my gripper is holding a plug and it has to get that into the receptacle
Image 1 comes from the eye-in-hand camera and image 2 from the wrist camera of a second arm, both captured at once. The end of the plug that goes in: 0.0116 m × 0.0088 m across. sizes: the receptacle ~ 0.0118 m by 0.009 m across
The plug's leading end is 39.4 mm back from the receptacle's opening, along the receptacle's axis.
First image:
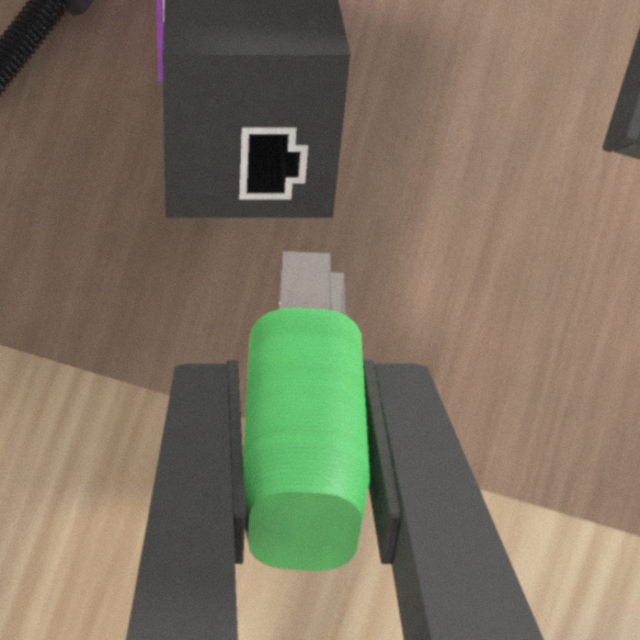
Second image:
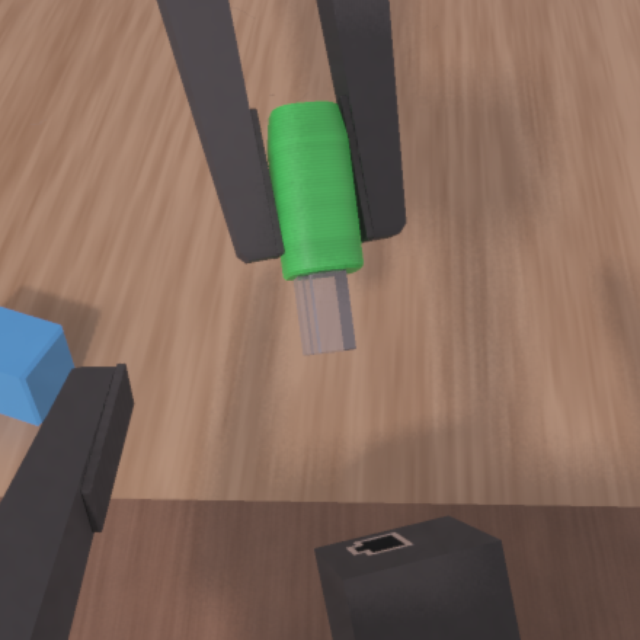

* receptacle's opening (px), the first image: (267,164)
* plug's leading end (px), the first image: (303,284)
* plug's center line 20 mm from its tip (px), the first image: (303,379)
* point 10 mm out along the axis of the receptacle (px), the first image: (270,197)
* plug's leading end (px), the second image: (333,352)
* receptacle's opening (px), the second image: (382,543)
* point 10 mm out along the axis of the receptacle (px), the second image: (372,495)
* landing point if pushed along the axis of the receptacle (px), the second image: (373,551)
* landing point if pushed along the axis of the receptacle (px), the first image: (286,139)

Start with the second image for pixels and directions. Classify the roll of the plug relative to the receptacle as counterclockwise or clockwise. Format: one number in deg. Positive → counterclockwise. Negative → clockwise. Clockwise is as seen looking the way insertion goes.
0

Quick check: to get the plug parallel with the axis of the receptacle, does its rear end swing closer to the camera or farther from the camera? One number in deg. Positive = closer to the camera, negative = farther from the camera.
1

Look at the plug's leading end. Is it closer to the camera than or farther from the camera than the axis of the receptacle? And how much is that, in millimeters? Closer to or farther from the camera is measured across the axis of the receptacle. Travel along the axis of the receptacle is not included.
5.4 mm closer

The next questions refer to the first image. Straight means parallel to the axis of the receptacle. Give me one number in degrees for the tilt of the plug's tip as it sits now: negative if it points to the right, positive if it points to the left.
-4°

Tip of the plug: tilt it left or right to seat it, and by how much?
Left by 4°

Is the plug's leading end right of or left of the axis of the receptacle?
right

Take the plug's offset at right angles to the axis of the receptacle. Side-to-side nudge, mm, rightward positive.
-3.7 mm
